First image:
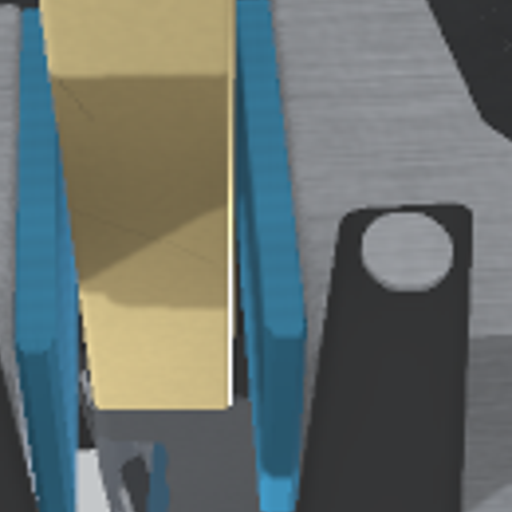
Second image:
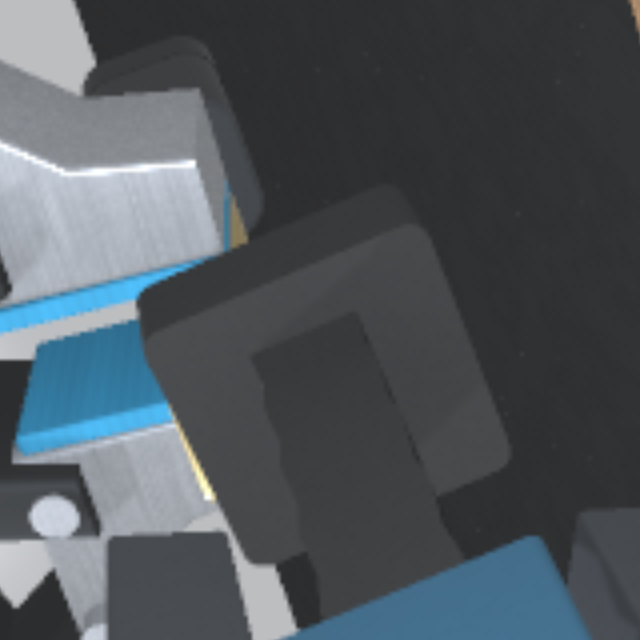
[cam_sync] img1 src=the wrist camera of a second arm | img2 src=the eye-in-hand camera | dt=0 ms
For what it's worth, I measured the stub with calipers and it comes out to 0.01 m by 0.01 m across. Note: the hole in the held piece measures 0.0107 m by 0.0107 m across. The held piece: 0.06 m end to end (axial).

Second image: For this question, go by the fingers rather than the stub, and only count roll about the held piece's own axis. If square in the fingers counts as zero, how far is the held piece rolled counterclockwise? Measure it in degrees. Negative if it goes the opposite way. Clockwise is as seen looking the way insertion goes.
24
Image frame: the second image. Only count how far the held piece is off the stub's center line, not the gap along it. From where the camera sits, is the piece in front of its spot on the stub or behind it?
in front
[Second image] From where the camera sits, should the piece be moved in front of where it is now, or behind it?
behind
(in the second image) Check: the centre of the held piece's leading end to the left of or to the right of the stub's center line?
right
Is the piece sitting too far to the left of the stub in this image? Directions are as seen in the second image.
No
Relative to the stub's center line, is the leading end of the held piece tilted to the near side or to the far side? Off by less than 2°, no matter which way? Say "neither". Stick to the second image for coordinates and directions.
neither
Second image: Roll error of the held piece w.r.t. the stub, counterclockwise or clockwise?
counterclockwise
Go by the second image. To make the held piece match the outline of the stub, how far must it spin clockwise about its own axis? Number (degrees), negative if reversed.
4
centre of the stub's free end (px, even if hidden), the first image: x=164, y=350
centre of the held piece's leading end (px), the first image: x=237, y=270
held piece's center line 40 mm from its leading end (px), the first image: x=236, y=477
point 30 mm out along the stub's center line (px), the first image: x=173, y=503
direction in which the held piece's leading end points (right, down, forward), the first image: [0.01, -0.64, -0.77]
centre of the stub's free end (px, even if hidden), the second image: x=249, y=437
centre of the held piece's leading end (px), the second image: x=315, y=352
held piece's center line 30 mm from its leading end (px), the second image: x=394, y=572
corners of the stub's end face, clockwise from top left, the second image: x=179, y=411, x=284, y=373, x=317, y=463, x=215, y=499
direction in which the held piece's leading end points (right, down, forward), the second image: [-0.07, -0.48, 0.88]
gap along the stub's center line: 1 mm
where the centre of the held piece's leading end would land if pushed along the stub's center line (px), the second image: x=313, y=348
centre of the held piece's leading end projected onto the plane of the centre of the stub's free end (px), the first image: x=237, y=265
